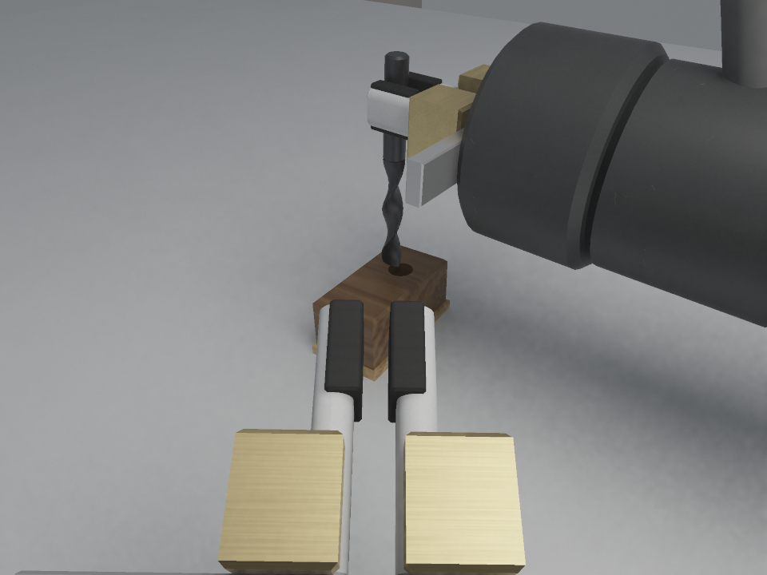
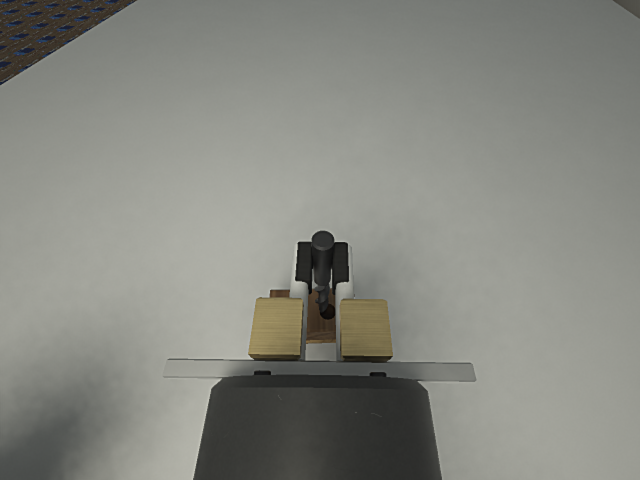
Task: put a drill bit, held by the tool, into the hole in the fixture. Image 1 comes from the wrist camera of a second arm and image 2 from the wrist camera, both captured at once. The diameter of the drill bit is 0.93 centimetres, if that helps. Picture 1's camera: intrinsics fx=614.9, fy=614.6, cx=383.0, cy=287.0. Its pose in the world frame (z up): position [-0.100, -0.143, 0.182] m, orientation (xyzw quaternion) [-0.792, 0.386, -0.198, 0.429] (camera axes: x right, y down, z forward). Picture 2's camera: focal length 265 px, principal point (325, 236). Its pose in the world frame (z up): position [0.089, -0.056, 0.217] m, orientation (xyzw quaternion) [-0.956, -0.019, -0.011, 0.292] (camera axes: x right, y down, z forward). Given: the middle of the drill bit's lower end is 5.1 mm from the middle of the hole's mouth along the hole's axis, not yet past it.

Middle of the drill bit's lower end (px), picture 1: (391, 262)
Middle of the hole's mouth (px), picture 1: (400, 269)
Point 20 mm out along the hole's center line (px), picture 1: (400, 231)
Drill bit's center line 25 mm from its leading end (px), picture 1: (392, 215)
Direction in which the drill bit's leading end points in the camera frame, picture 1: [-0.02, 0.81, 0.59]
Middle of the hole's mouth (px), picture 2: (327, 311)
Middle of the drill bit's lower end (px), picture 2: (321, 306)
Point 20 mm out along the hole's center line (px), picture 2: (328, 301)
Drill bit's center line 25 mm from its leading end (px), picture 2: (321, 294)
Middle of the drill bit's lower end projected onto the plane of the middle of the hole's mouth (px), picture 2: (321, 308)
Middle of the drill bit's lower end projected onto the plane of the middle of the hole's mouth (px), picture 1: (391, 272)

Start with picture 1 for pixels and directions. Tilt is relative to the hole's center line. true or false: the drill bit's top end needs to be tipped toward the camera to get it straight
false

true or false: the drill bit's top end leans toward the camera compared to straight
true

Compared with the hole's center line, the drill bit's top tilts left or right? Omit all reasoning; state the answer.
Right

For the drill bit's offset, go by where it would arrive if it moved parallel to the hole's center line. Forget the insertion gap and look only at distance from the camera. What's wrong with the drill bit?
Too close to the camera.

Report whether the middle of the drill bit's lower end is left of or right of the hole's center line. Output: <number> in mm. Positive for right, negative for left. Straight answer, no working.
-4.4

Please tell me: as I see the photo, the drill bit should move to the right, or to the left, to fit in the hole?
To the right

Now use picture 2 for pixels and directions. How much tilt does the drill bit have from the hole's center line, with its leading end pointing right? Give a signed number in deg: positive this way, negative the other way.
+0.5

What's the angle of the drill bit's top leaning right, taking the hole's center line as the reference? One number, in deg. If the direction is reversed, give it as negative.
-0.5
